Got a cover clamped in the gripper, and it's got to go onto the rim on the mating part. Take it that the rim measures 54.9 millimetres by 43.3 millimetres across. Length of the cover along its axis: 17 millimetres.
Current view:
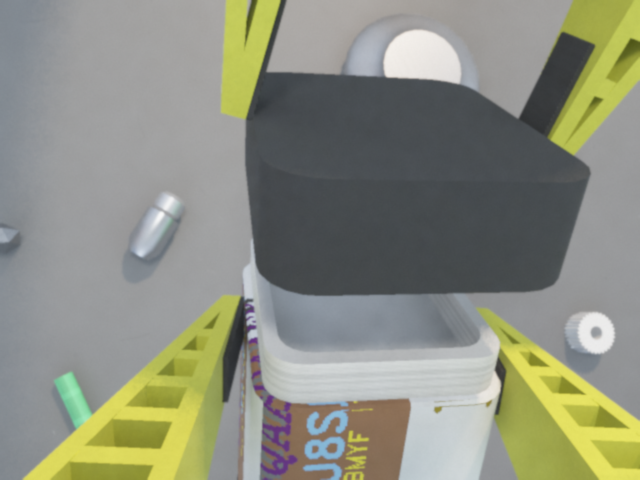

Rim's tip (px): (359, 283)
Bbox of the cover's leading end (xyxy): [243, 149, 580, 298]
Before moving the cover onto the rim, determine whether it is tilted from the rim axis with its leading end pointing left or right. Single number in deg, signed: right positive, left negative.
-0.6
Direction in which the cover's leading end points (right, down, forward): [-0.08, 0.89, 0.45]
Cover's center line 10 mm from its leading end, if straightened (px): (384, 154)
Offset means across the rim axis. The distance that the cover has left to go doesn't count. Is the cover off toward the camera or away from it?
toward
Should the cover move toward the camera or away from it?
away
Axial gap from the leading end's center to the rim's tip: 20.5 mm
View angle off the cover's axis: 66.0°
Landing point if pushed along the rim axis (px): (366, 302)
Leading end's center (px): (378, 206)
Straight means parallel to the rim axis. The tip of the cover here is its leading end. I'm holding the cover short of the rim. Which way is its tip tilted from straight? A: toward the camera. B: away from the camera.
B
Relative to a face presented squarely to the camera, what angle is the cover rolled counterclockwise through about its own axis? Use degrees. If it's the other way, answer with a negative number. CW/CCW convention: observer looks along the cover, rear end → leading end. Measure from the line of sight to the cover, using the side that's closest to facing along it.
16.8
